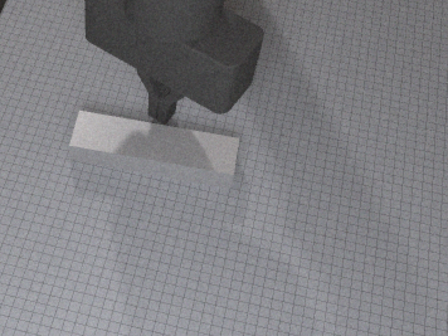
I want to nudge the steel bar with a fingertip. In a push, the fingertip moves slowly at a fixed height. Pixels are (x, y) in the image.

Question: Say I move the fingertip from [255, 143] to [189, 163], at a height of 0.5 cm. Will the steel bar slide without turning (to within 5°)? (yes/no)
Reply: no
